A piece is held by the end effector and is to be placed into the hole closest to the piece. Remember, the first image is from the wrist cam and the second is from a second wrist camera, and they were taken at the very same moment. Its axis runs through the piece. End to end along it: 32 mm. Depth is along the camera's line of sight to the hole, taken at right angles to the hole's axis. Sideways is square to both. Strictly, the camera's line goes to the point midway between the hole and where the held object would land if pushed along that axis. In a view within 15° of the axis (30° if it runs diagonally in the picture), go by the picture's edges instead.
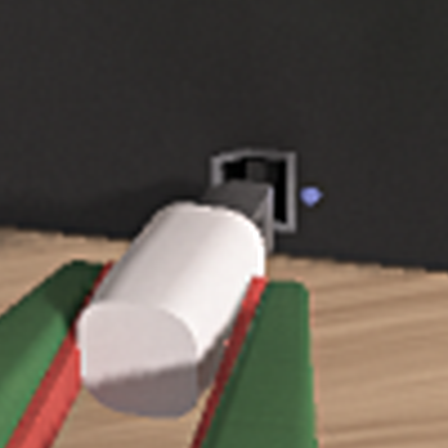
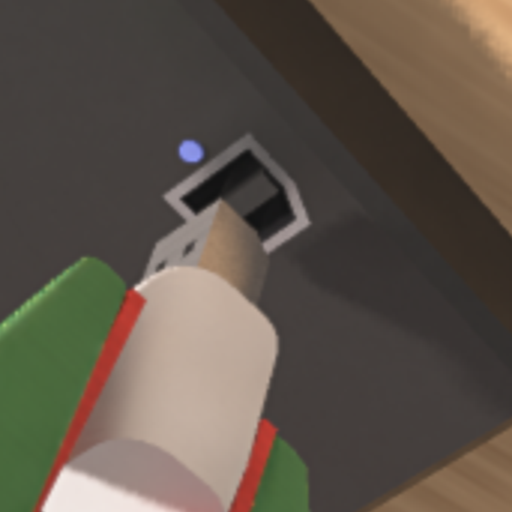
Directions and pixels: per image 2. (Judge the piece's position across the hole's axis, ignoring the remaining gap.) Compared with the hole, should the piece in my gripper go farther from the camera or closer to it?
It should go closer to the camera.

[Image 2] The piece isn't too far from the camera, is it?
Yes, it is.

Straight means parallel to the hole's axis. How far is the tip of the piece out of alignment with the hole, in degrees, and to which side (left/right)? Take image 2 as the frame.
4 degrees, left

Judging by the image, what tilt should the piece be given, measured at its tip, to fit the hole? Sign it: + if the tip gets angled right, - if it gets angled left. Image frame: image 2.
4°

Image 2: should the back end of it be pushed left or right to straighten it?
left

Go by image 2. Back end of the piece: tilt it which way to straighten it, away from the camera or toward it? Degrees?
Toward the camera, 6°

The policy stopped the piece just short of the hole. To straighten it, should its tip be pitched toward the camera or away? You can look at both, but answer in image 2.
Its tip should be pitched away from the camera.

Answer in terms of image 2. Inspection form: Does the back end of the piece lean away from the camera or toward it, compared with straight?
The back end leans 6° away from the camera.
